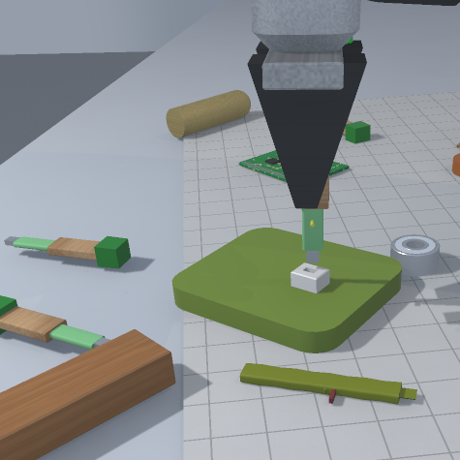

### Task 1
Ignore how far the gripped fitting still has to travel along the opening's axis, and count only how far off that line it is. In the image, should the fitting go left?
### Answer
Yes
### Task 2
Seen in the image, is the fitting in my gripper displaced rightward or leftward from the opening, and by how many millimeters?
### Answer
Rightward, 1.1 mm
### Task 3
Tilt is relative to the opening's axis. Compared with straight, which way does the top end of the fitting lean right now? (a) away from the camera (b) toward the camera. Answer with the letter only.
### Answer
b
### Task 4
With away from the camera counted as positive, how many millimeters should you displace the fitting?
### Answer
-1.4 mm
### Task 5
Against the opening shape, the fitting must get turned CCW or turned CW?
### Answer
CW
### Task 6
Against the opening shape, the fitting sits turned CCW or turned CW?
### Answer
CCW
